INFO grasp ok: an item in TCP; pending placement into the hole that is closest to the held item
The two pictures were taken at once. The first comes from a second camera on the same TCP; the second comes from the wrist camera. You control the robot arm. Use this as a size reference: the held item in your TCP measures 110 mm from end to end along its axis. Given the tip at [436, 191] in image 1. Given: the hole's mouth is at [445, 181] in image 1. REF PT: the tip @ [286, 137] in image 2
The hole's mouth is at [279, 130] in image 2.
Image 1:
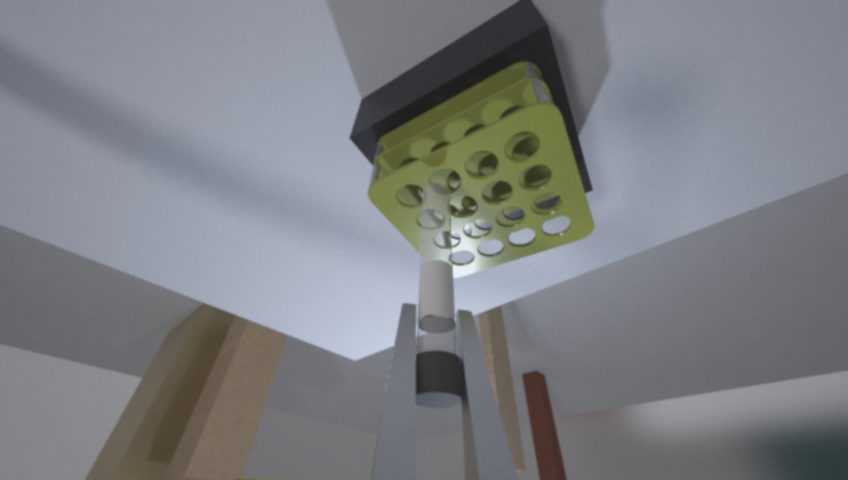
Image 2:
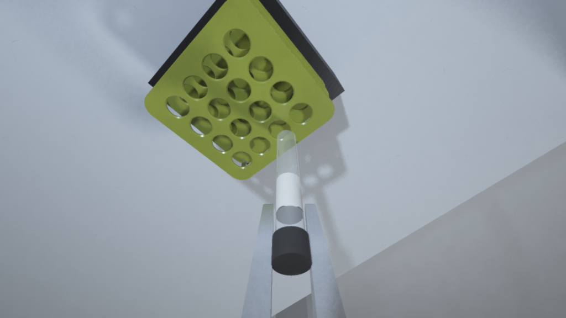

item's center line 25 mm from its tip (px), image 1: [436, 223]
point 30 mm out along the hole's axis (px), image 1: [446, 217]
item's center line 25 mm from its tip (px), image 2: [287, 155]
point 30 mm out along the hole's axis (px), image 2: [279, 150]
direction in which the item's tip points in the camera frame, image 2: [0.00, -0.57, 0.82]
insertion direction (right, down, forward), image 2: [0.00, -0.57, 0.82]
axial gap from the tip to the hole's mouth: 10.7 mm
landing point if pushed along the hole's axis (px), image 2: [286, 131]
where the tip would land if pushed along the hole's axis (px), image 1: [436, 179]
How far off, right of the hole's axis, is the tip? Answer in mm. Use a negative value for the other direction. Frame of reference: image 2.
5.5
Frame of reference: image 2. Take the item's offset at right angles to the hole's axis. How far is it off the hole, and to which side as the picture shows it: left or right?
5.5 mm to the right
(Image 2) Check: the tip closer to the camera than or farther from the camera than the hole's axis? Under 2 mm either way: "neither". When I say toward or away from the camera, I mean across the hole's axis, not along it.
neither
